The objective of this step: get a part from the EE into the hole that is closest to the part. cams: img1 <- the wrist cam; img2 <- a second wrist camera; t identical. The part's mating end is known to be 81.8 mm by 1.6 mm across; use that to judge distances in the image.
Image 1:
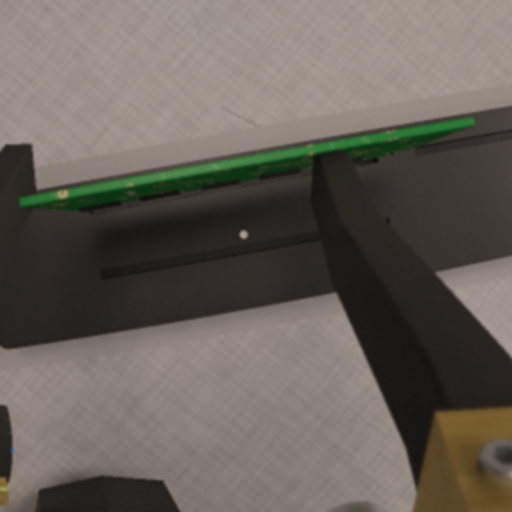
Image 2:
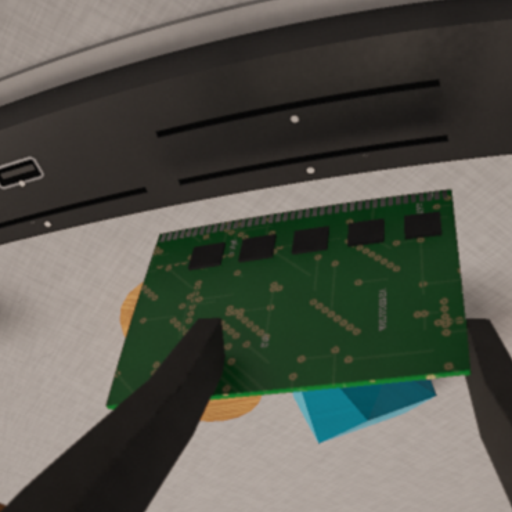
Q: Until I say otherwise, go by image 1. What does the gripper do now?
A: It's lined up and straight, so push it straight in.
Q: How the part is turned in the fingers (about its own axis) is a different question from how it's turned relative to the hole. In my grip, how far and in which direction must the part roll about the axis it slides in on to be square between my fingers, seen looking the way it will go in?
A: 10° clockwise
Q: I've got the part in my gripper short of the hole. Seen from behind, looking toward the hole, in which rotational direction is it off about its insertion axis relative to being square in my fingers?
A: Counter-clockwise
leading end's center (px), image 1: x=238, y=179
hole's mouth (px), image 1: x=234, y=183
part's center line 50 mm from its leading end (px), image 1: x=248, y=164
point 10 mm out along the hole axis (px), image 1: x=235, y=181
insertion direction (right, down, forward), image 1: [-0.02, 0.04, 1.00]
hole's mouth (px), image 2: x=307, y=158
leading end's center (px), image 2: x=298, y=211
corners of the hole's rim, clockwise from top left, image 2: x=181, y=179, x=443, y=135, x=443, y=142, x=184, y=184
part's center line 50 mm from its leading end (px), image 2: x=277, y=360
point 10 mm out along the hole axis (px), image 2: x=304, y=178
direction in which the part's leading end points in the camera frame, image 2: [0.00, -0.79, 0.61]
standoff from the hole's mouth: 25 mm
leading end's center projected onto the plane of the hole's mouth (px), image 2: x=306, y=158
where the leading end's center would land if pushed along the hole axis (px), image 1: x=235, y=184
